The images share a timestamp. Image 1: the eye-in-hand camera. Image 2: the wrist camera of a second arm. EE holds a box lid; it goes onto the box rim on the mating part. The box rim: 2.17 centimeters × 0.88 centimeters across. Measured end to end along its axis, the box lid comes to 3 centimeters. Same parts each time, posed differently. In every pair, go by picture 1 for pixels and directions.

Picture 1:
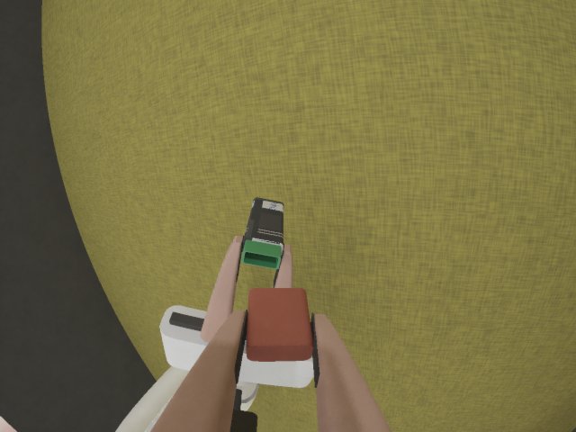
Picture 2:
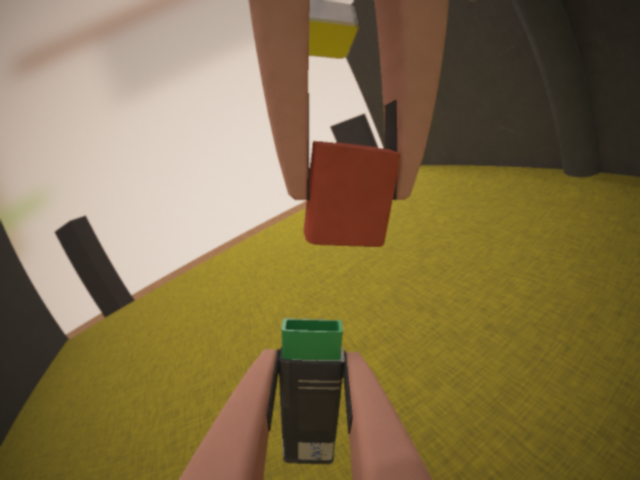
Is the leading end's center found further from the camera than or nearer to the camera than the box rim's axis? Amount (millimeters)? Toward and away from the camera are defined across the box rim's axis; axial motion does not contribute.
1.4 mm nearer

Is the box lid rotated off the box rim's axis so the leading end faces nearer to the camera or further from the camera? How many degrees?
8.2° nearer

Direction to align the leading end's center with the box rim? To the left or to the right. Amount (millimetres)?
9.8 mm left

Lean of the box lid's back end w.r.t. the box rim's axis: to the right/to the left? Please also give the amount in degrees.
3.4° right
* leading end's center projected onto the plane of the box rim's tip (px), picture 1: [278, 259]

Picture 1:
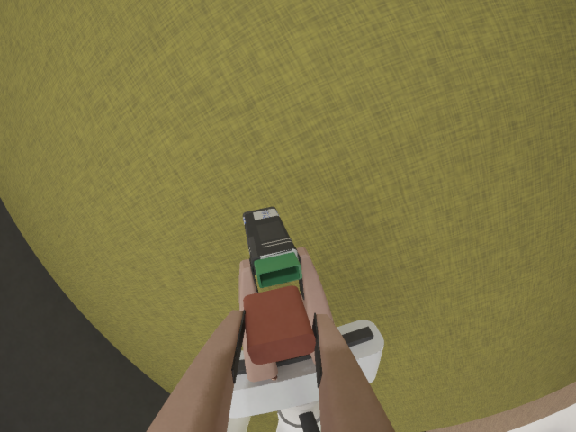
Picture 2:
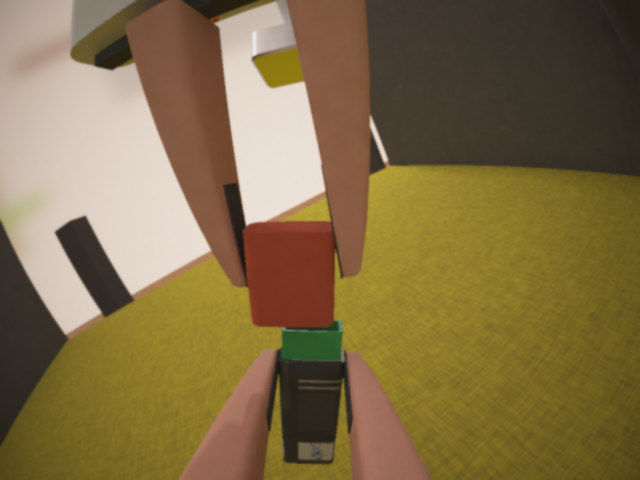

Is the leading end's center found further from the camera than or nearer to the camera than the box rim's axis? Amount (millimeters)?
6.9 mm further

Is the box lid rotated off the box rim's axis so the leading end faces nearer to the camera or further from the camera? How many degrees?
2.1° nearer

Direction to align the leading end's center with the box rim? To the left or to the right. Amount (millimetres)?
6.9 mm right

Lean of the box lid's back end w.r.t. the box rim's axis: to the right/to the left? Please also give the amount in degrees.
2.2° left
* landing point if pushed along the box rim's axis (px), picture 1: [269, 291]

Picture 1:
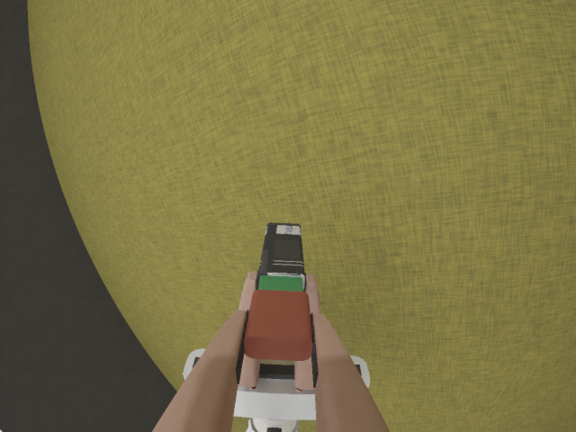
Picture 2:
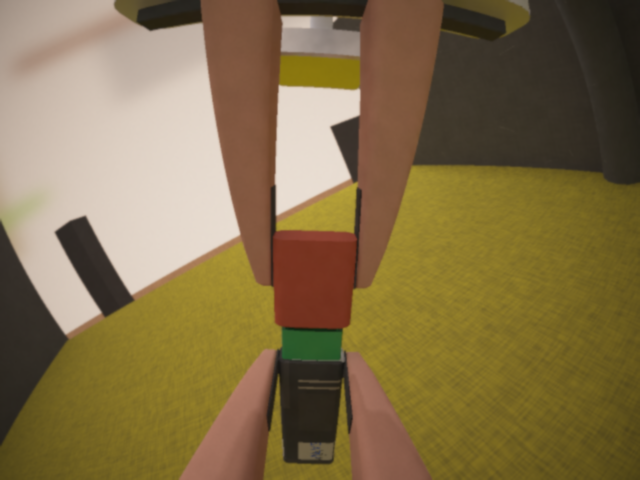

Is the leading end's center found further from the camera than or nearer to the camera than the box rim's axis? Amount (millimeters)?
0.0 mm

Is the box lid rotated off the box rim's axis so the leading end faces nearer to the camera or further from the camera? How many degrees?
0.0°

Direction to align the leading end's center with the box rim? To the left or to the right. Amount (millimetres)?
0.0 mm

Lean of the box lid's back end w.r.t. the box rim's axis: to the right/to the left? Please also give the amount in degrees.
0.0°
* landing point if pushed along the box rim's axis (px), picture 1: [280, 297]

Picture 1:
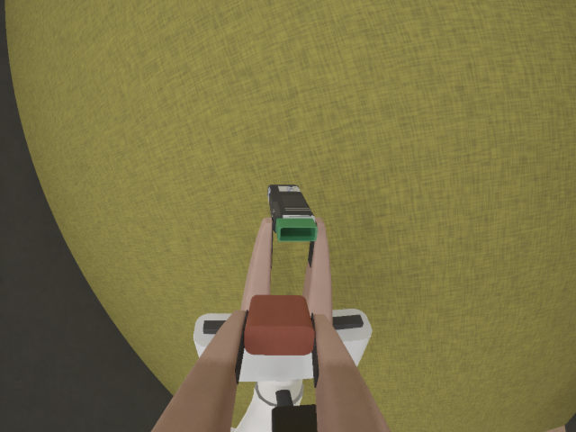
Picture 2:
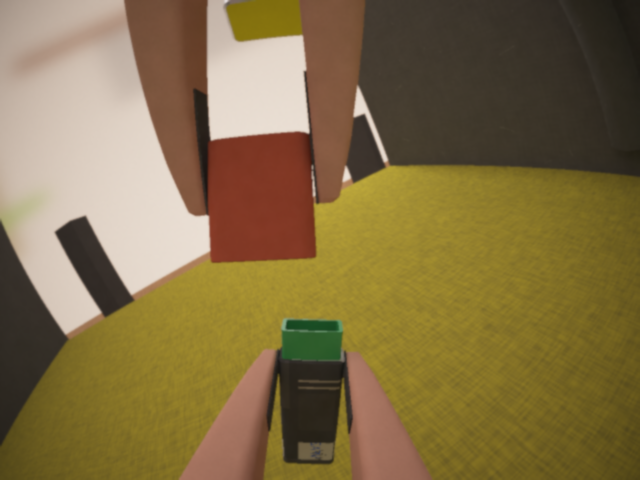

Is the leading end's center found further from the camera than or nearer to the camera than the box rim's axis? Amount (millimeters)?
19.8 mm further

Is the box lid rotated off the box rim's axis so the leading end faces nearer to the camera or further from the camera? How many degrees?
15.8° further

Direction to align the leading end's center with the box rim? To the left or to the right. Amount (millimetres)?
17.6 mm right

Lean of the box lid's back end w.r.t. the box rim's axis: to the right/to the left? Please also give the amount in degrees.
1.1° left
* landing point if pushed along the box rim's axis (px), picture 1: [273, 271]
